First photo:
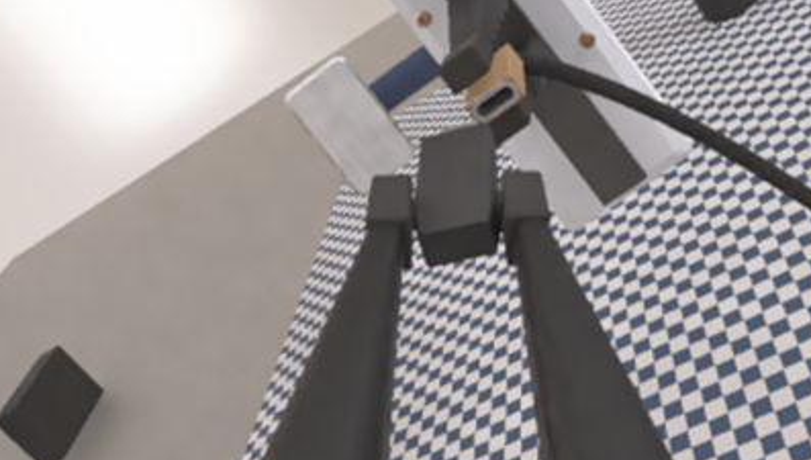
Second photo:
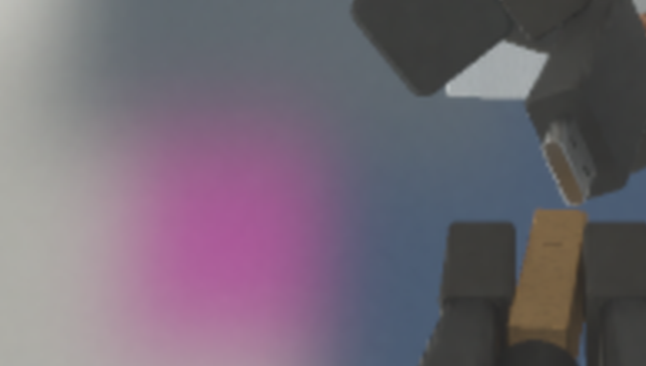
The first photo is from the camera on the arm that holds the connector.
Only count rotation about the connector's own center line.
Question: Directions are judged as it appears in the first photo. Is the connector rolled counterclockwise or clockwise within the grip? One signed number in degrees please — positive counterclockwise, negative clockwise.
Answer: +13.3
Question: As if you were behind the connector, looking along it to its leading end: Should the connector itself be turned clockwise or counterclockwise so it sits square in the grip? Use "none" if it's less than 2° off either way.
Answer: Clockwise
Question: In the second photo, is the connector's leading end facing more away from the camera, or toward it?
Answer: Toward
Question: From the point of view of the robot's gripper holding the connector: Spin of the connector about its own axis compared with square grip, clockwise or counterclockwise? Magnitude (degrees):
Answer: 13.3° counterclockwise
